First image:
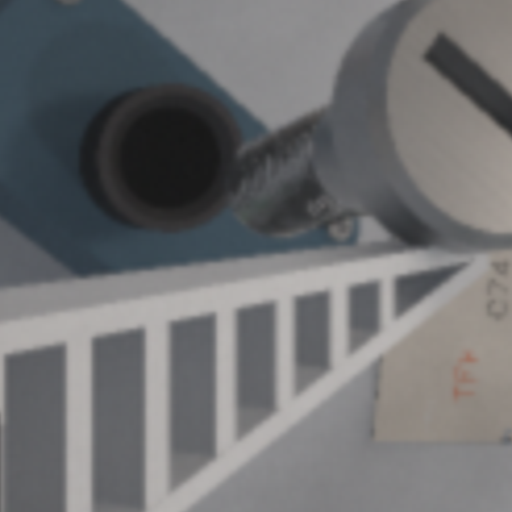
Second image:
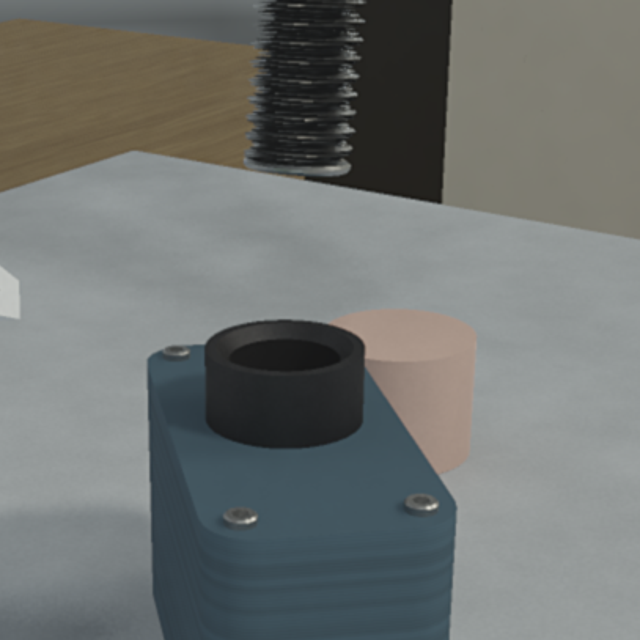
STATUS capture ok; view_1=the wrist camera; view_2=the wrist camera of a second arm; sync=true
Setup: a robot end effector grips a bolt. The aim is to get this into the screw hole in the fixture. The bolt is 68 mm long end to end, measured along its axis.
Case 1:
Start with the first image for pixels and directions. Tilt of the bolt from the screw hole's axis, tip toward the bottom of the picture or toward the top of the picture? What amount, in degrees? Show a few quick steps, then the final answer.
Tip at (273, 186)
50 mm back along its center line: (423, 133)
If it were straight, that would be at (434, 190)
The difference has a component of 56.7 px toward the top of the picture
At about 8.41 px/mm, that's 56.7 / 8.41 = 6.7 mm
Its back end leans asin(6.7 / 50) = 8° that way, so its tip points toward the bottom of the picture
Answer: Down, 8°
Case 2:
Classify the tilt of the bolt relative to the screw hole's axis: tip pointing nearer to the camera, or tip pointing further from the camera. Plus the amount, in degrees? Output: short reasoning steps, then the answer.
Tip at (273, 186)
50 mm back along its center line: (423, 133)
If it were straight, that would be at (434, 190)
The difference has a component of 9.6 px nearer to the camera
At about 7.39 px/mm, that's 9.6 / 7.39 = 1.3 mm
Its back end leans asin(1.3 / 50) = 1° that way, so its tip points further from the camera
Answer: Further, 1°
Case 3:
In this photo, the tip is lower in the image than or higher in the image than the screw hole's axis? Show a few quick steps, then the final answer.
Tip at (273, 186), screw hole at (174, 157)
Gap along the axis ≈ 30.1 mm
Pushed straight in, it lands at (205, 184)
Its miss has a component of 26.7 px toward the bottom of the picture
Scale that way ≈ 5.95 px/mm
Offset = 26.7 / 5.95 = 4.5 mm
Answer: Lower
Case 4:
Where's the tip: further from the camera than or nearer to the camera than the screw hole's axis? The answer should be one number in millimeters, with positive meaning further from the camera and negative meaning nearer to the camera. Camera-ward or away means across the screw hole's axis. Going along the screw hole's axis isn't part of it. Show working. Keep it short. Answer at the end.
The first image: tip at (273, 186), screw hole at (174, 157)
The second image: tip at (296, 168), screw hole at (284, 346)
Let g be the gap along the axis, d the offset away from the first image's camera, and s the offset downward in the first image
s ≈ 4.5 mm
In the first image it looks 14.4 mm out along the axis: 0.31 g + 0.95 d - 0.03 s = 14.4
In the second image it looks 25.7 mm out along the axis: 0.94 g - 0.22 d - 0.27 s = 25.7
Solving: g = 29.9 mm, d = 5.5 mm
Answer: +5.5
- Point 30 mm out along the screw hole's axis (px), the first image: (239, 156)
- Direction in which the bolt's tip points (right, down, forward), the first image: [-0.53, 0.20, 0.82]
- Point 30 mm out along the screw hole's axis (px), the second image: (286, 157)
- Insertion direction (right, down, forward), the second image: [0.04, 0.91, 0.41]
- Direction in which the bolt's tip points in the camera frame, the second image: [-0.04, 0.95, 0.30]
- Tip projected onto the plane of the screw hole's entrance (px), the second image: (293, 362)
